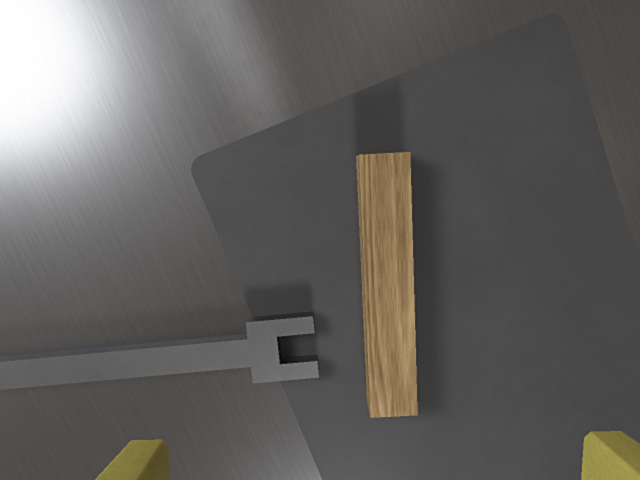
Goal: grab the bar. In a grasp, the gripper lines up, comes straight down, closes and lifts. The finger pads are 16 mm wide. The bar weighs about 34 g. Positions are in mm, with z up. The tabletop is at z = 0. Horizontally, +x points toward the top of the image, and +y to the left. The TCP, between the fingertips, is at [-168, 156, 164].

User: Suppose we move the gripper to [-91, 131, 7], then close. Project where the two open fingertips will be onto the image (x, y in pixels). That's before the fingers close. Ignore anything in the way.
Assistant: [311, 129] and [466, 126]

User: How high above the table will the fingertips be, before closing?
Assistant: 7 mm

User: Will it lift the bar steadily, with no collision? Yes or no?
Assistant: No

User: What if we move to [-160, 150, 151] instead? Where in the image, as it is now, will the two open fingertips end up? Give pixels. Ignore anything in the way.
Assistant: [215, 404] and [579, 397]
